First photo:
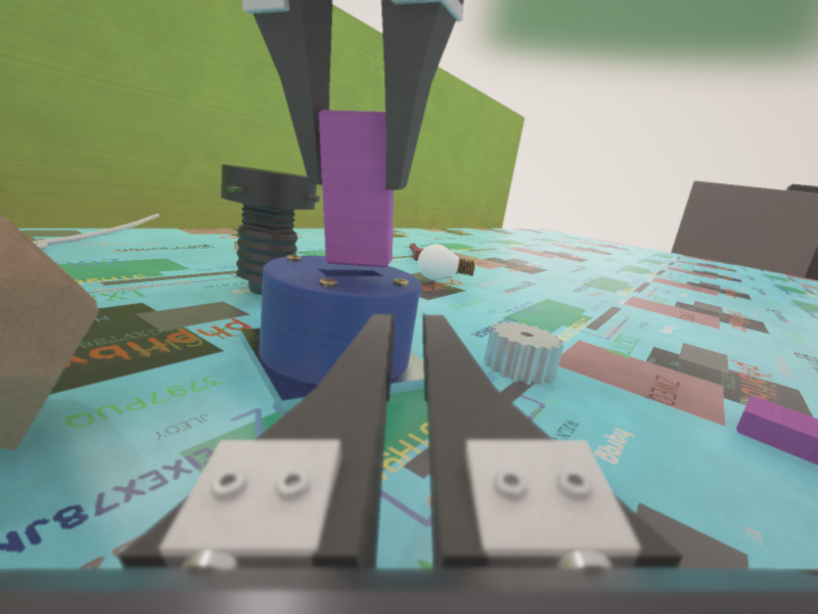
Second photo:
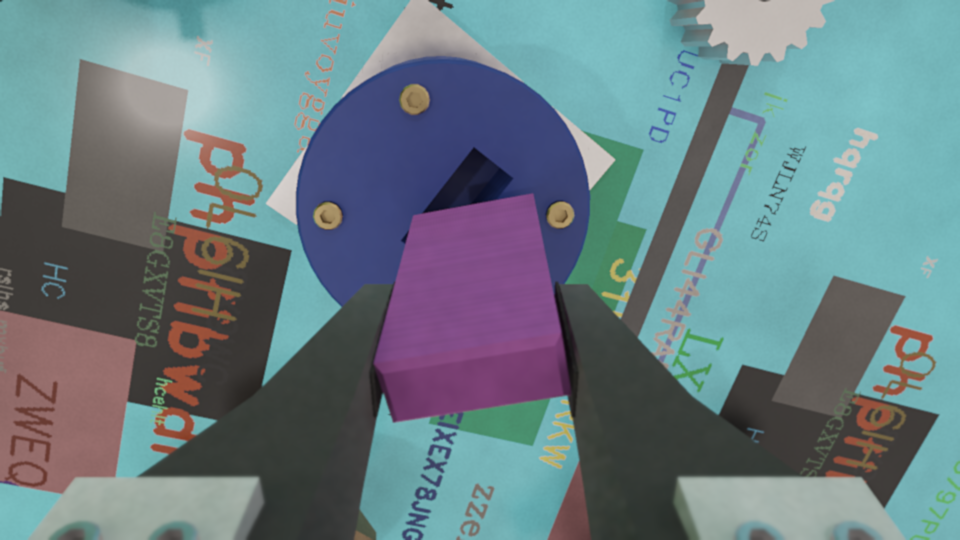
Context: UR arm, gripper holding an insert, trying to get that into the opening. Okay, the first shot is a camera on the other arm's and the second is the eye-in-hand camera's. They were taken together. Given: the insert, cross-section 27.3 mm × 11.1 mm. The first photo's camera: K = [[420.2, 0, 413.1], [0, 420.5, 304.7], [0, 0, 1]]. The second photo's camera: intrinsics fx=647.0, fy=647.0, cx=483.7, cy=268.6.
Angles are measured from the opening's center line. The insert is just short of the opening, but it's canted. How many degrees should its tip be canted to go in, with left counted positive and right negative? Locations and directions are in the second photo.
+5°
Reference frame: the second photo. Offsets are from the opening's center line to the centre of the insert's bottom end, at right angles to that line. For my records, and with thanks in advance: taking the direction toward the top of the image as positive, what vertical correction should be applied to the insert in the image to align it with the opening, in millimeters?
+2.2 mm
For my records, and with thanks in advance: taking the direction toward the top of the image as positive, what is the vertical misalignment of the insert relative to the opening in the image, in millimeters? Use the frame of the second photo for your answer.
-2.2 mm
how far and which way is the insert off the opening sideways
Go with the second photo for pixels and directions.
4.6 mm right
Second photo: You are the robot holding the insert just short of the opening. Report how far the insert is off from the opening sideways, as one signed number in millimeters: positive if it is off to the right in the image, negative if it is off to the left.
+4.6 mm
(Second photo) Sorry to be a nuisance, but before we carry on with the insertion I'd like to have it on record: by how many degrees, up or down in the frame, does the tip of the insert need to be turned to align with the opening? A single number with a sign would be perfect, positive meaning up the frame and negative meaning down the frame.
-7°
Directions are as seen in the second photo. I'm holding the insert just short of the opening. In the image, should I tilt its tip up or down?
Down
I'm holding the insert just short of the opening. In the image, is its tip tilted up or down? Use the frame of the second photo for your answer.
Up
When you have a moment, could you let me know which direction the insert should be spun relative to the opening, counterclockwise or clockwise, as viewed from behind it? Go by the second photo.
Counterclockwise
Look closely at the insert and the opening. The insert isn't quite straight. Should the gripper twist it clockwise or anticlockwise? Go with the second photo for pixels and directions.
anticlockwise
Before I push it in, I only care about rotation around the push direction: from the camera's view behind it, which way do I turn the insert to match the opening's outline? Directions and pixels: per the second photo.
Counterclockwise
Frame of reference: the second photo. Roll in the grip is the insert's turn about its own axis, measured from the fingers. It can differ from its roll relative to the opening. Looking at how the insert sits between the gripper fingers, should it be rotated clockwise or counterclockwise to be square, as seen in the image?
Clockwise
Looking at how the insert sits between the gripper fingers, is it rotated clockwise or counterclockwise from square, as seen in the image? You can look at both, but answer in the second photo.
Counterclockwise
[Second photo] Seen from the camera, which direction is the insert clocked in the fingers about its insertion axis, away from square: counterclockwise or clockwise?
counterclockwise
